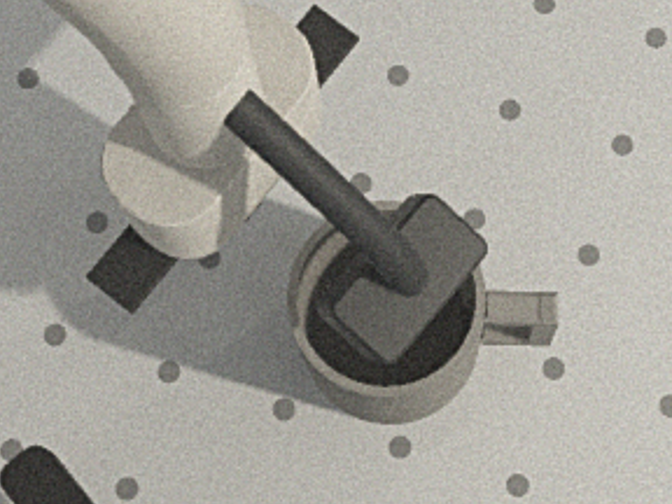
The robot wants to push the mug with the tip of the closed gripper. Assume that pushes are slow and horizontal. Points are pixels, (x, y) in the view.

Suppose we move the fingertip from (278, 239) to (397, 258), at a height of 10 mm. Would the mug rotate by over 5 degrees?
Yes
